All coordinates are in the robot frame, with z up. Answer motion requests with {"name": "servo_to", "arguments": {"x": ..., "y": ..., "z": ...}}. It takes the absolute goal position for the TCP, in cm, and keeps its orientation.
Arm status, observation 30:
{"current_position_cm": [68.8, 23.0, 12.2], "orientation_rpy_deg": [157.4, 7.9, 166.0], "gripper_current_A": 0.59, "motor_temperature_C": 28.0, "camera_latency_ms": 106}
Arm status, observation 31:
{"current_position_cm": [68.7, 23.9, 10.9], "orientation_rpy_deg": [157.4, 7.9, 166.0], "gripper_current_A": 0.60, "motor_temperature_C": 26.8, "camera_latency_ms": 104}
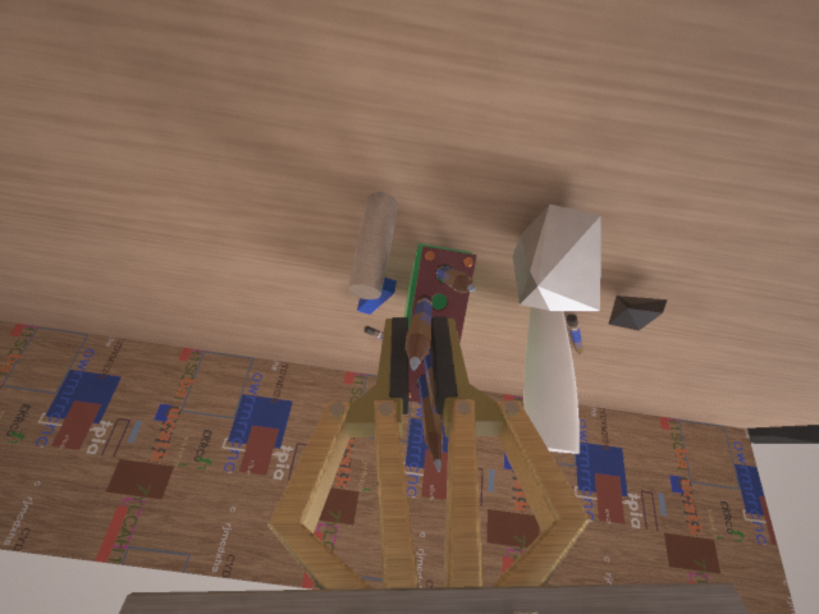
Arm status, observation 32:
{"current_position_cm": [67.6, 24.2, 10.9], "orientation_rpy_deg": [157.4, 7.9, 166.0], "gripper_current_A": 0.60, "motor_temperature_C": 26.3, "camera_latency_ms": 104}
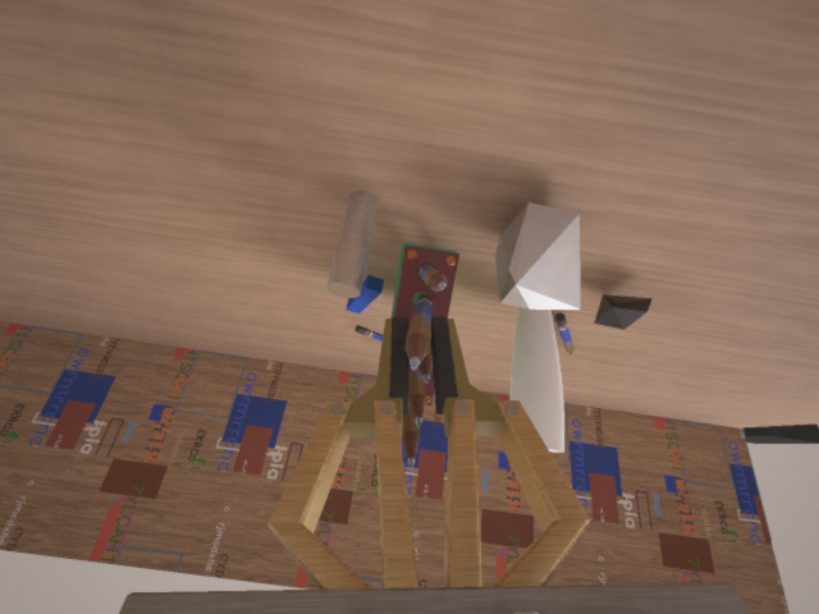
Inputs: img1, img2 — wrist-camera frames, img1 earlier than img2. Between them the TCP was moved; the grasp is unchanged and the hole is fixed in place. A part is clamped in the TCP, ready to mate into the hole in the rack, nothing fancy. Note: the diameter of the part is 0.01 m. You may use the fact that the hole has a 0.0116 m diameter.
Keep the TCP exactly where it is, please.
{"name": "servo_to", "arguments": {"x": 67.6, "y": 24.2, "z": 10.9}}
